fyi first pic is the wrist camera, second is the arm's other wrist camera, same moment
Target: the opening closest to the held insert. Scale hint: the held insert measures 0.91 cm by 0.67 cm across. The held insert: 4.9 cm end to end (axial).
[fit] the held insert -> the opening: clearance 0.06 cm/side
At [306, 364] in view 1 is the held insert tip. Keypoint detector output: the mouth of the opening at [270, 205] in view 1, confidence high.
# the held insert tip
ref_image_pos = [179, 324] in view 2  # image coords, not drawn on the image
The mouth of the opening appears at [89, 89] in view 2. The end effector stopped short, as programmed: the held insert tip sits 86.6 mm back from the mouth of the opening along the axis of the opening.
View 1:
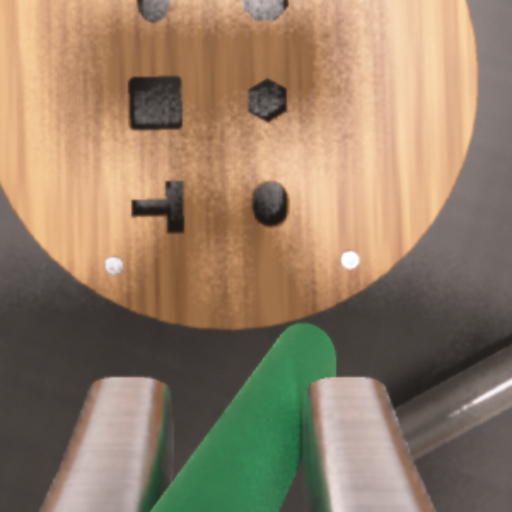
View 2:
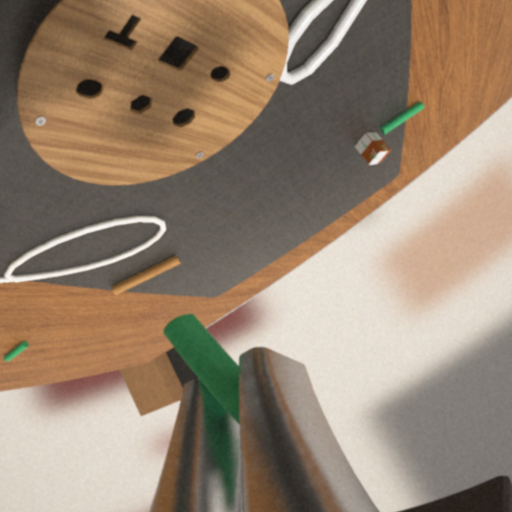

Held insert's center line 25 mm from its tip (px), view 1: [236, 483]
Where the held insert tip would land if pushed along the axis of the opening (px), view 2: [88, 89]

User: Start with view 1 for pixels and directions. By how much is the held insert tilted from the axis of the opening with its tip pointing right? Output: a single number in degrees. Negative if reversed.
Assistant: 18

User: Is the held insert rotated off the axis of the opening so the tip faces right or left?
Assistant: Right
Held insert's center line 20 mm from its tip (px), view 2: [235, 390]
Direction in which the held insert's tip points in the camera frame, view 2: [-0.65, -0.56, 0.52]

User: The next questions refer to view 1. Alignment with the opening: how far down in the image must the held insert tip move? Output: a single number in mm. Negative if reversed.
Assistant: -0.3

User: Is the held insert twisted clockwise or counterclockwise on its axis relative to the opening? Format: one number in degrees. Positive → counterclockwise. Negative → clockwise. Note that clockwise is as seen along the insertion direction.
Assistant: -1

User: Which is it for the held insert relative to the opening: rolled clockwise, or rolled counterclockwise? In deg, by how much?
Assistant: Clockwise, 1°
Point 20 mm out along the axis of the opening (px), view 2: [101, 125]
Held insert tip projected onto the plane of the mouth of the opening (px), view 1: [271, 206]
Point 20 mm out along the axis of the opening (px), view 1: [274, 225]
